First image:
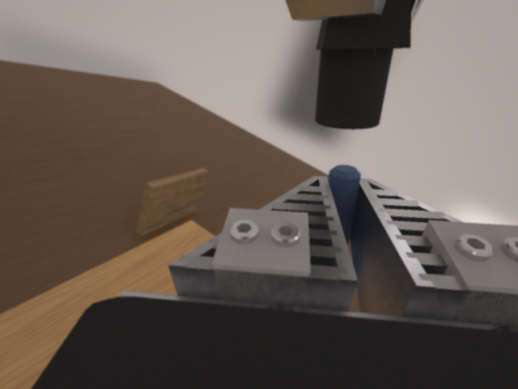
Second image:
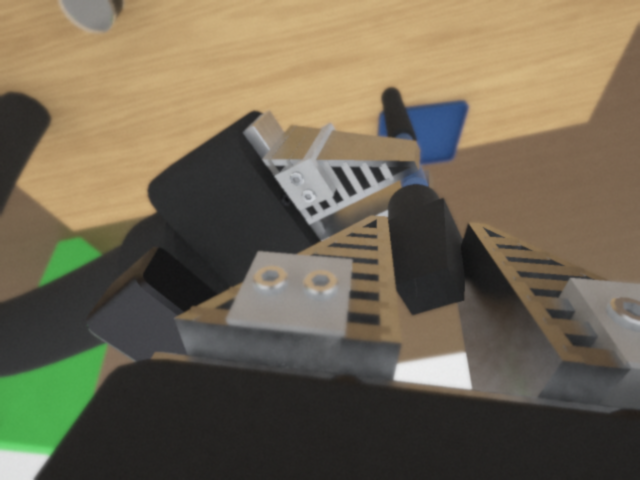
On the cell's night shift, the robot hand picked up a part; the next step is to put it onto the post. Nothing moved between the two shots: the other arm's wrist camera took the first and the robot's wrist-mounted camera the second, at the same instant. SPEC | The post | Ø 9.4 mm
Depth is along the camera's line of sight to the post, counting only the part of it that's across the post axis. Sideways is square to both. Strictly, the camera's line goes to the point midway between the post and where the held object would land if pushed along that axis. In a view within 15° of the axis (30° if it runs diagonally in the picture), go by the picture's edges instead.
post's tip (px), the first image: [345, 168]
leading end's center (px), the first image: [346, 122]
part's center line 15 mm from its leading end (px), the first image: [354, 60]
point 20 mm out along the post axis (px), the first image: [356, 97]
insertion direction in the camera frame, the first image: [-0.01, 0.90, 0.44]
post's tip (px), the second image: [415, 191]
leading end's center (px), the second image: [413, 207]
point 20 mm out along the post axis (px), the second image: [423, 219]
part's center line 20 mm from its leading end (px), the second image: [419, 242]
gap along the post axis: 13.8 mm
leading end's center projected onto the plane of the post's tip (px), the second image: [409, 188]
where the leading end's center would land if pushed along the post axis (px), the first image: [339, 169]
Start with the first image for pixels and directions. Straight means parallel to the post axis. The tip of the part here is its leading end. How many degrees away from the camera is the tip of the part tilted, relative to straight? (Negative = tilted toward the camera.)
2°
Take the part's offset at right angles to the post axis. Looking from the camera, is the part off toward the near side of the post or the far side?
Near side
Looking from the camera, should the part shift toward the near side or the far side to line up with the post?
Far side
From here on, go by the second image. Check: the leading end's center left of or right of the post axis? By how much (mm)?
1.9 mm left
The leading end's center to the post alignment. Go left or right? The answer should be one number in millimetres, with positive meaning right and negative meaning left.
1.9
